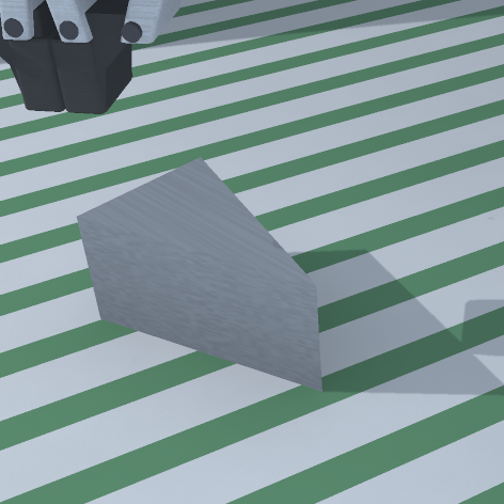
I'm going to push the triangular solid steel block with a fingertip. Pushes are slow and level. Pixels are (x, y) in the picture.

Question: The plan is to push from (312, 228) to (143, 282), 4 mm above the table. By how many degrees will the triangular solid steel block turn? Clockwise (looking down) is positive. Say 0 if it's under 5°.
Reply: -52
